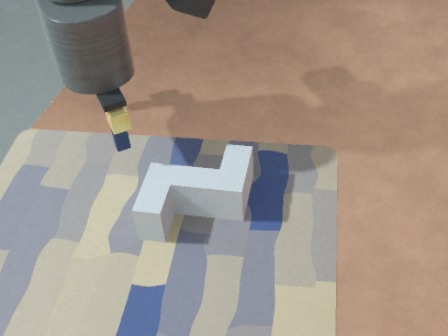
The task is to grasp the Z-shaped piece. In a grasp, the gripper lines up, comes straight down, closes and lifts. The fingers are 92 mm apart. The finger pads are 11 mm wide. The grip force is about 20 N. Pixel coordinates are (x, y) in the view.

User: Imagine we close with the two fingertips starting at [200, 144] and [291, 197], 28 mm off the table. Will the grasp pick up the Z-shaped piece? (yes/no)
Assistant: yes
